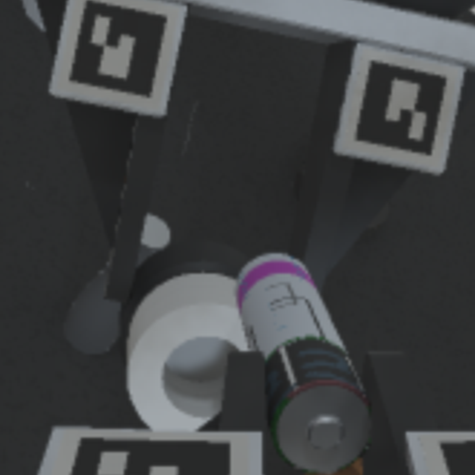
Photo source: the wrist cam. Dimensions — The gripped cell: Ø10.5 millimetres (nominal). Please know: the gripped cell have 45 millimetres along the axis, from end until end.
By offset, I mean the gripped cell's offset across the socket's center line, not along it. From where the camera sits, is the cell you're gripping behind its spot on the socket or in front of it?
In front

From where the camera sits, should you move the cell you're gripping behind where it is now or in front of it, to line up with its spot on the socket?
Behind

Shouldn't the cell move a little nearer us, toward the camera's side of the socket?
No

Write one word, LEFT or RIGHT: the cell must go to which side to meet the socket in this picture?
LEFT

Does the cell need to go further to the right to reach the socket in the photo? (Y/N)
N

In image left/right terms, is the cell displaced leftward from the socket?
No
